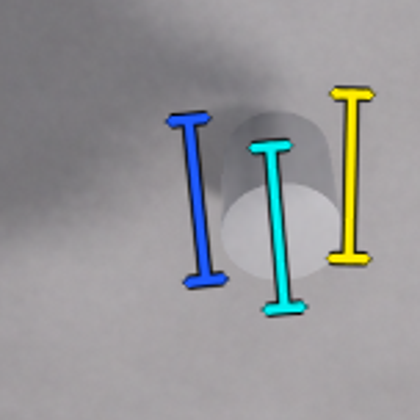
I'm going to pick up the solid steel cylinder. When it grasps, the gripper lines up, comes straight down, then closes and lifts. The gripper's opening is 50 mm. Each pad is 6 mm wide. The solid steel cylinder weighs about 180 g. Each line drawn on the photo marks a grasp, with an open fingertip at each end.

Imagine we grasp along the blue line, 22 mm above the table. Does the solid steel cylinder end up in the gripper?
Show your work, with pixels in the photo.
Open fingertips: (188, 119) and (205, 280)
Way in: clear.
Between the pads: nothing. They close 3 mm to the side of it.
Answer: No.
